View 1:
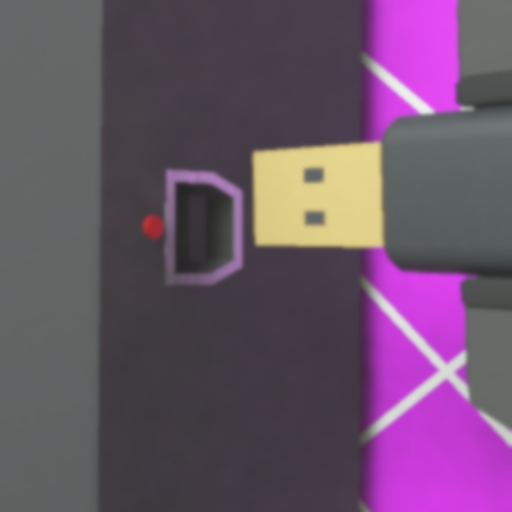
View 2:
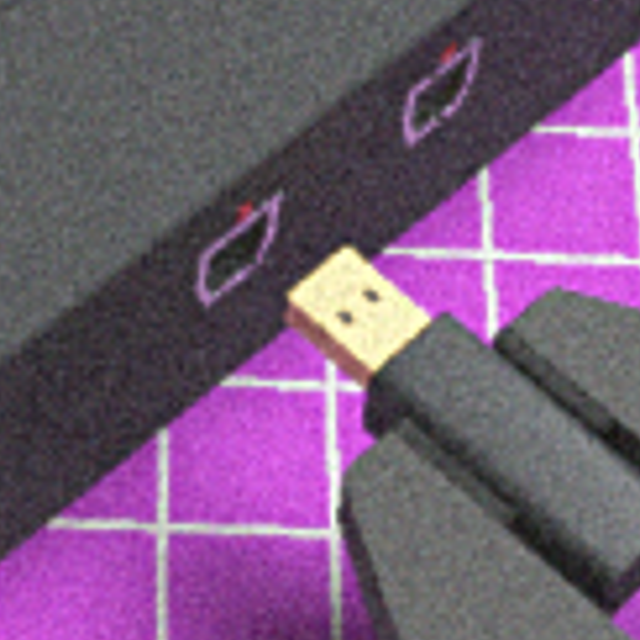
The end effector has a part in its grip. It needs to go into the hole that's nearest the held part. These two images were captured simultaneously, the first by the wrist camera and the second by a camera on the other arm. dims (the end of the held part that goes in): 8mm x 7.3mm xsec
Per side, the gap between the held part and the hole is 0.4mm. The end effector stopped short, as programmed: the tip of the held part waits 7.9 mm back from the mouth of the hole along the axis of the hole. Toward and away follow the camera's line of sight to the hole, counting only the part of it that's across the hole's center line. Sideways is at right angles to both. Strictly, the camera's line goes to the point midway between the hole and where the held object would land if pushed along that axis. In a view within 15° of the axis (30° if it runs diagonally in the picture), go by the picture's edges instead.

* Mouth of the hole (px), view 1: [204, 228]
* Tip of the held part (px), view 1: [281, 197]
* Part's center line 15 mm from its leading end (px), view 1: [465, 192]
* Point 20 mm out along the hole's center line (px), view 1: [423, 229]
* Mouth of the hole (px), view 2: [236, 254]
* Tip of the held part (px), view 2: [313, 290]
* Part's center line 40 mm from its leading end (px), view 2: [623, 559]
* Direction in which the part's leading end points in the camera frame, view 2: [-0.71, -0.56, 0.41]
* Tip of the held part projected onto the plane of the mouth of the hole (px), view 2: [256, 240]
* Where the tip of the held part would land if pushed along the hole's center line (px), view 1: [206, 199]
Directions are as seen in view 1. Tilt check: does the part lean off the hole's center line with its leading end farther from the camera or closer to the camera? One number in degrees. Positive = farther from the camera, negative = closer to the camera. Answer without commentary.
0
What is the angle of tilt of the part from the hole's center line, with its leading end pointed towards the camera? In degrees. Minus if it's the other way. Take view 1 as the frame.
0
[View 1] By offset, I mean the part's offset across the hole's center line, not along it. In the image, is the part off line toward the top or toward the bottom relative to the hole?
Toward the top
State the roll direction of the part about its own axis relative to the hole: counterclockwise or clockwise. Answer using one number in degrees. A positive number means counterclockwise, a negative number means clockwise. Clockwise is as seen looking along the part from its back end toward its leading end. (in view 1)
3
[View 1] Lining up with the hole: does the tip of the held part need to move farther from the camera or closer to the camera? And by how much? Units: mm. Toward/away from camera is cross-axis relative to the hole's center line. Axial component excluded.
Closer, 0.2 mm
